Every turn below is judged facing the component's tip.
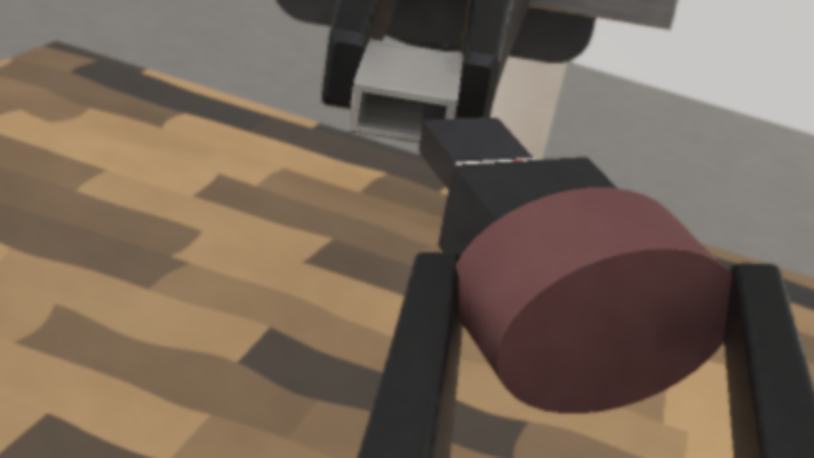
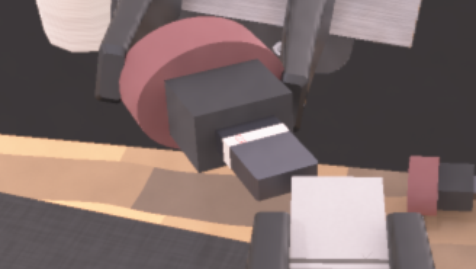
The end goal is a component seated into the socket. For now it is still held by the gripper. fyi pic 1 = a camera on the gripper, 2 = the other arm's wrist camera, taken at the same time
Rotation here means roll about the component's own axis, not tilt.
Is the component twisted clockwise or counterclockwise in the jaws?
Counterclockwise
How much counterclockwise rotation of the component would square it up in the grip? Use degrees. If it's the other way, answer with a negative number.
-12
